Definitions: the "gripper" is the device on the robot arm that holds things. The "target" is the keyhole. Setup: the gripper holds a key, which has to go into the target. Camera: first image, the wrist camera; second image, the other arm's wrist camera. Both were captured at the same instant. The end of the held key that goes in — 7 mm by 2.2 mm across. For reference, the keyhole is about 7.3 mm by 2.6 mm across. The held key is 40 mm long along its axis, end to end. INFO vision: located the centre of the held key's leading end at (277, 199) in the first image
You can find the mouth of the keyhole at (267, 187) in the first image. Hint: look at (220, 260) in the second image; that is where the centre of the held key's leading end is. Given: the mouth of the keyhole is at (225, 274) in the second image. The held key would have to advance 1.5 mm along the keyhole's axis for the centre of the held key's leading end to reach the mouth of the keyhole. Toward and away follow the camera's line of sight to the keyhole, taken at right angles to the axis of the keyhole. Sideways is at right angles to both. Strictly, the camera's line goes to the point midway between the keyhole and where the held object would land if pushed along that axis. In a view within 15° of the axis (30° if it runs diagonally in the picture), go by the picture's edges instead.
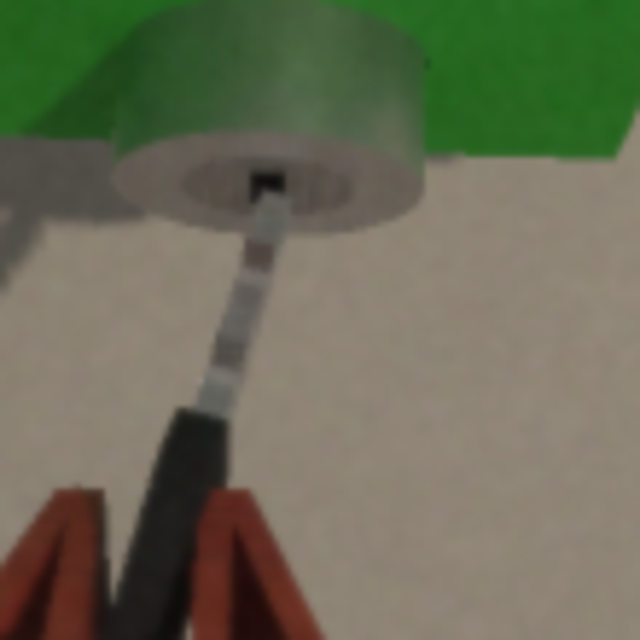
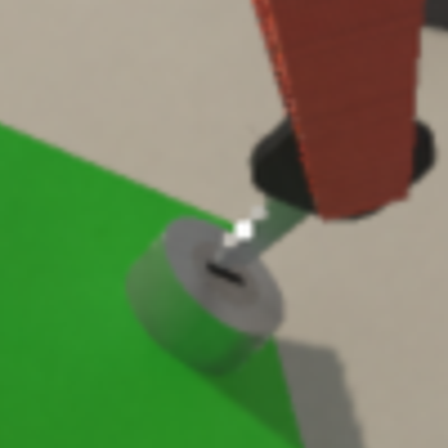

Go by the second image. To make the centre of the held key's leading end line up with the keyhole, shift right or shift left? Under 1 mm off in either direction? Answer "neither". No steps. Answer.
Right

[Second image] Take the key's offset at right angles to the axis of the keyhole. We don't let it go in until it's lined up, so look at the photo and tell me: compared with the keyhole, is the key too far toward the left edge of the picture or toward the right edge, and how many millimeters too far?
Toward the left edge, 2.1 mm

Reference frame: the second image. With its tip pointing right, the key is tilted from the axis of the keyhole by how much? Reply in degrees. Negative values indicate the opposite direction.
-5.7

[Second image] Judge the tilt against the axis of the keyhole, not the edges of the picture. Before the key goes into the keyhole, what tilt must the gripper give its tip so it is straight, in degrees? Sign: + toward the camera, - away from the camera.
+11.9°

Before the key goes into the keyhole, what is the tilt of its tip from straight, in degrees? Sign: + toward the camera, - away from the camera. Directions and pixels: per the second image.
-11.9°
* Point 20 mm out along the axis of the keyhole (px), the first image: (254, 452)
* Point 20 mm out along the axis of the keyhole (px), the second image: (306, 188)
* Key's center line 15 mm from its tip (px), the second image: (279, 210)
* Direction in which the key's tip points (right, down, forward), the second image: [-0.56, 0.49, 0.66]
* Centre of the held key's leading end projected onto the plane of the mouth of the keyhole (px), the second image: (214, 266)
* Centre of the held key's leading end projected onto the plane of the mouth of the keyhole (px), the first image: (278, 179)
